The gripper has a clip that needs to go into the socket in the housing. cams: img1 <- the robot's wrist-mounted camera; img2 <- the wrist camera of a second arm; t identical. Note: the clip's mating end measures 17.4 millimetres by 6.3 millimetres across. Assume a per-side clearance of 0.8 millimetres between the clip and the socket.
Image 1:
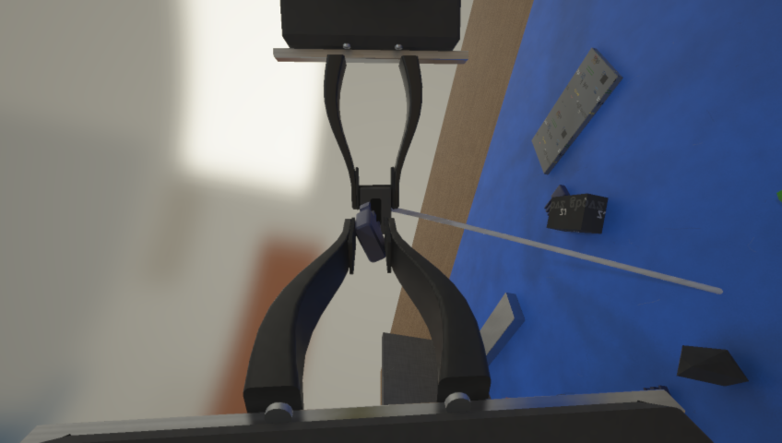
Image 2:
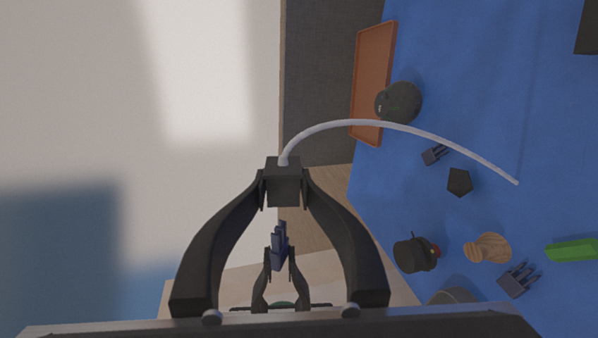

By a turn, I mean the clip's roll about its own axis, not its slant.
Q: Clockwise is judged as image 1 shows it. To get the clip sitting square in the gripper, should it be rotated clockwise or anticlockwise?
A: clockwise

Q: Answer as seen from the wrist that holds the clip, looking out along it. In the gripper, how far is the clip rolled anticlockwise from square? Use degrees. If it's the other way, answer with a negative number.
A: +24

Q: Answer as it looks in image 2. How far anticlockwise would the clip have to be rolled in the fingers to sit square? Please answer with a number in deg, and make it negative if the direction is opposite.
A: +24

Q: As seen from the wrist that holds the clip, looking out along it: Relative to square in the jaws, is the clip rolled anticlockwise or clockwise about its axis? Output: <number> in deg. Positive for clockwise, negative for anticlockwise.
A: -24
